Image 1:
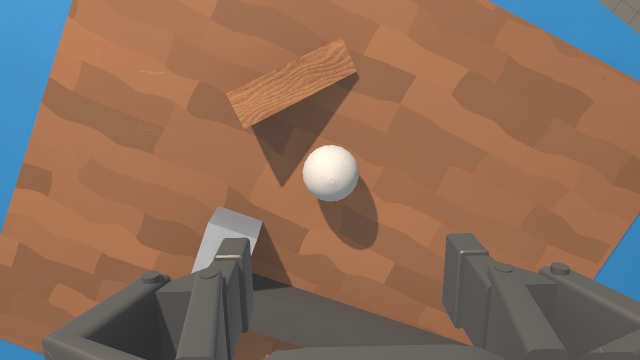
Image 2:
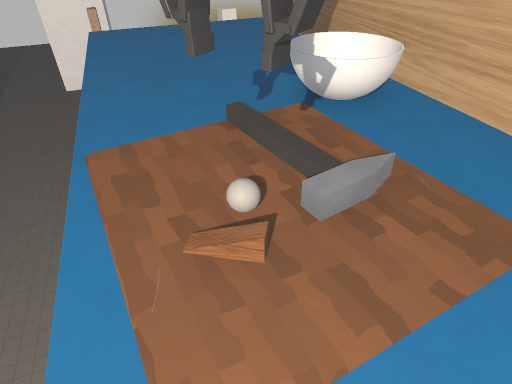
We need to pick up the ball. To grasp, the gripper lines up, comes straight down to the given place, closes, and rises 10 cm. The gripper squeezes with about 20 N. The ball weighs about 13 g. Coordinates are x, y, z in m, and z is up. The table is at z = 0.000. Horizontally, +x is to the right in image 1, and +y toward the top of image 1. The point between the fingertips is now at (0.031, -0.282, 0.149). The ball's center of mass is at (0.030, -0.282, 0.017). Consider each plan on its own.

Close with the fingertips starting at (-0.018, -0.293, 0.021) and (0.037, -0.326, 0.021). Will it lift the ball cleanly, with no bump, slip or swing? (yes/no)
no

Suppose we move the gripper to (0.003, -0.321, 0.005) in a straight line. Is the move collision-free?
No.

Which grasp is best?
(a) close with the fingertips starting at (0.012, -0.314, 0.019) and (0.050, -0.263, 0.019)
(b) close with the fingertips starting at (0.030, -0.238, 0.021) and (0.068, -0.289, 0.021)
(a)

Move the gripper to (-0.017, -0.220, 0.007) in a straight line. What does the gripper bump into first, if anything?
The wooden wedge

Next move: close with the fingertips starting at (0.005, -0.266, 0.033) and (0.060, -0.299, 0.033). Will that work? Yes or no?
No

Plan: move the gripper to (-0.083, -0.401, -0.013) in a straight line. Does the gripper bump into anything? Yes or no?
Yes
